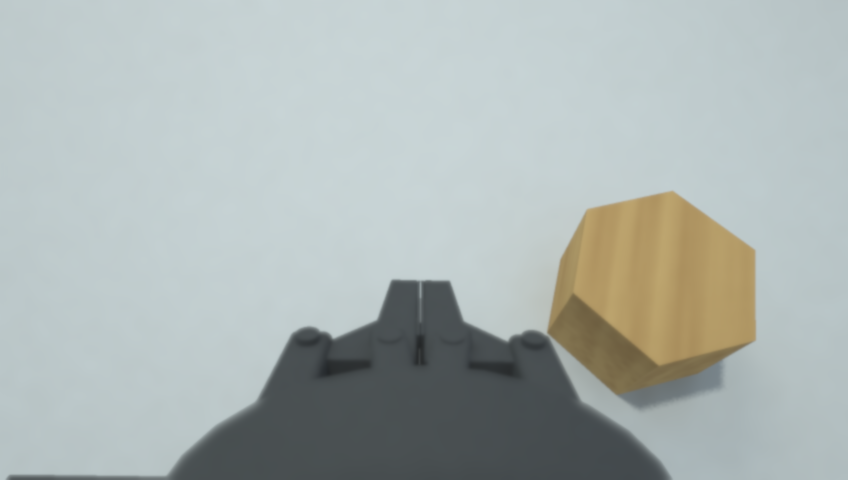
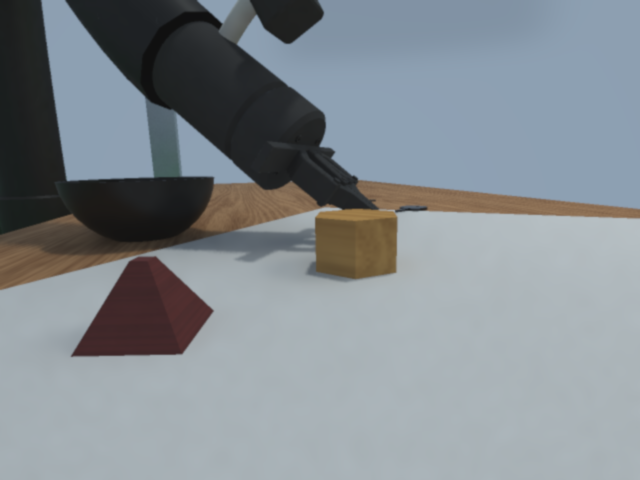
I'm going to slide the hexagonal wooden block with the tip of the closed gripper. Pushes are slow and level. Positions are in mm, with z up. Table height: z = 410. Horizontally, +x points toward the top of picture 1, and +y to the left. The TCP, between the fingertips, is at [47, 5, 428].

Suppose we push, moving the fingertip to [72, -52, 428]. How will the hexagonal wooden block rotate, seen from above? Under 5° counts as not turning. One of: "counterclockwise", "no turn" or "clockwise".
clockwise

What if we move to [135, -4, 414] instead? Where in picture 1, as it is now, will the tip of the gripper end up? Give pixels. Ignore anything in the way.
[447, 78]

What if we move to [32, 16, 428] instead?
[368, 369]
